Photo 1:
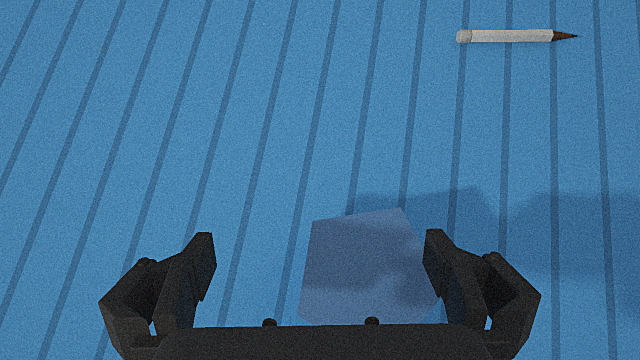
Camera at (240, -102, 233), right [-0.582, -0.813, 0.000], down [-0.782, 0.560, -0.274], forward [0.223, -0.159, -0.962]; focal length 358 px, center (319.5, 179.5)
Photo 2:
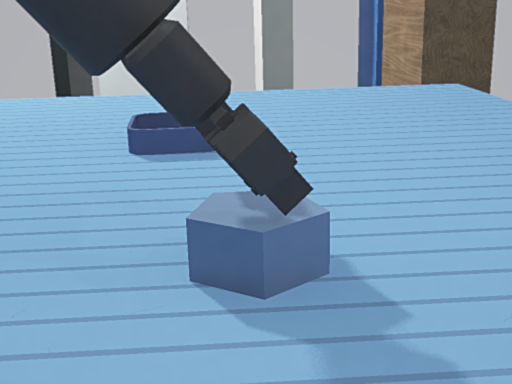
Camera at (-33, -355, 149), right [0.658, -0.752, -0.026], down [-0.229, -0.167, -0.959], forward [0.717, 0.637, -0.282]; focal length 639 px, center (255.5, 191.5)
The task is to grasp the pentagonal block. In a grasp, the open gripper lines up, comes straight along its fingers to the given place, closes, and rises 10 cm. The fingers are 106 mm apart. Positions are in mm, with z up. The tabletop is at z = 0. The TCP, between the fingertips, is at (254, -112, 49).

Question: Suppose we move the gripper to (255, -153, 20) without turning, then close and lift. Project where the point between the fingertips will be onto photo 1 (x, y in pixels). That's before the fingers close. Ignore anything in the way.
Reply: (374, 210)

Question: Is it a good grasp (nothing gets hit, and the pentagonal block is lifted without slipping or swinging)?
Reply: Yes

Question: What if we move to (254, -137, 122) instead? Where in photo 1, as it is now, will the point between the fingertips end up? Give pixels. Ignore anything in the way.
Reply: (384, 179)

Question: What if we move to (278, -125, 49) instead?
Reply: (314, 194)

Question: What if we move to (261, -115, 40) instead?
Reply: (317, 233)

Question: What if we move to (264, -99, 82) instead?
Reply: (281, 239)
